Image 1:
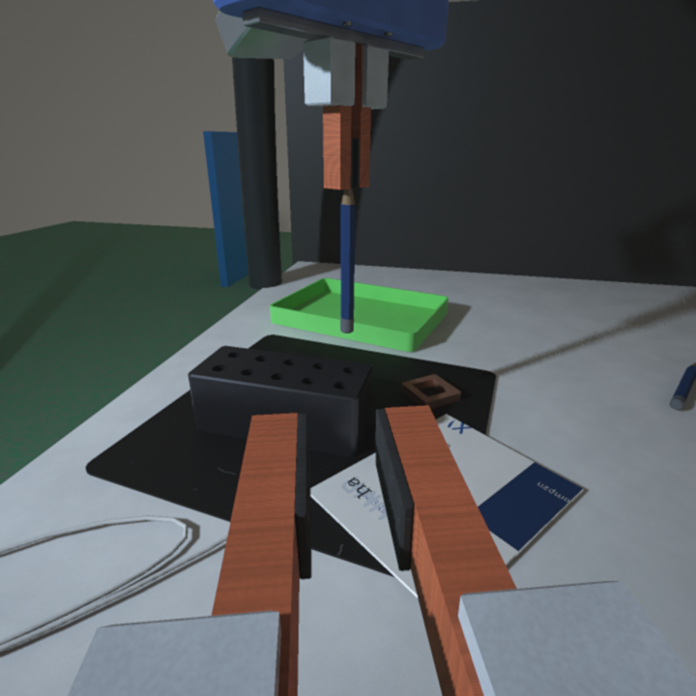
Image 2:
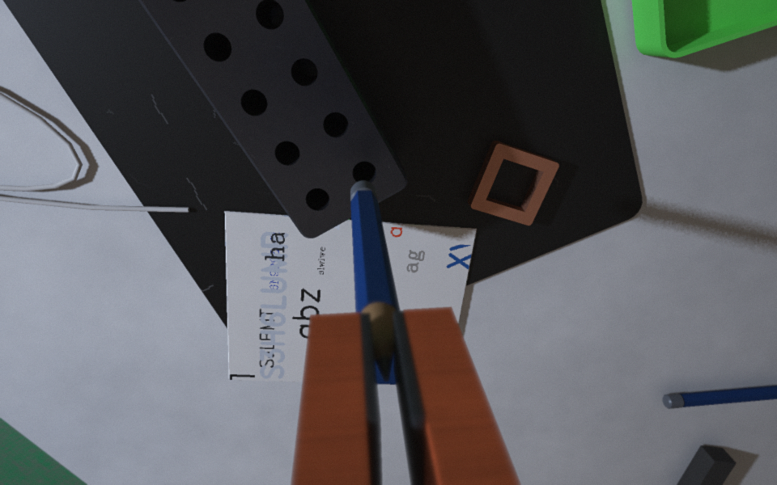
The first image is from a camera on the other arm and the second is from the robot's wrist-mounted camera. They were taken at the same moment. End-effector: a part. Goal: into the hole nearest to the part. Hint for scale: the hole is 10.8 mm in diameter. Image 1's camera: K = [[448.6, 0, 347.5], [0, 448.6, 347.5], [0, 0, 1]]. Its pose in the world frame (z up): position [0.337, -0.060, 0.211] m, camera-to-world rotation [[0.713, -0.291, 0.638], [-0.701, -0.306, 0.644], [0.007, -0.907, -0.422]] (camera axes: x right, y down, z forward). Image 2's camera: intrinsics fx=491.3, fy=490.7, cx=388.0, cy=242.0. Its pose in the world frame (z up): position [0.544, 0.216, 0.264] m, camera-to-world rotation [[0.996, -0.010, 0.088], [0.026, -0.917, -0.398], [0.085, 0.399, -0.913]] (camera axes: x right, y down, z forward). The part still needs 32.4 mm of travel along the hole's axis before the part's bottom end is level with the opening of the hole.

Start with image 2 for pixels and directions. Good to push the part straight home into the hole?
No. Shift the part 1.6 mm right and 1.6 mm to the far side. Then push it straight in.
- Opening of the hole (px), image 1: (349, 370)
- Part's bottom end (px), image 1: (347, 331)
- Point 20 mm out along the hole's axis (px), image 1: (350, 346)
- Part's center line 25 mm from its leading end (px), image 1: (347, 299)
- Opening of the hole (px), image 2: (364, 173)
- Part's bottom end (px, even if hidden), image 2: (363, 192)
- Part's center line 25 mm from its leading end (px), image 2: (366, 214)
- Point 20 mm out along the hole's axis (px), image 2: (366, 186)
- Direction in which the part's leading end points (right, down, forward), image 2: [-0.08, -0.40, 0.91]
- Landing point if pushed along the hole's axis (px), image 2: (360, 170)
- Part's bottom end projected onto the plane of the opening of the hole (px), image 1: (346, 370)
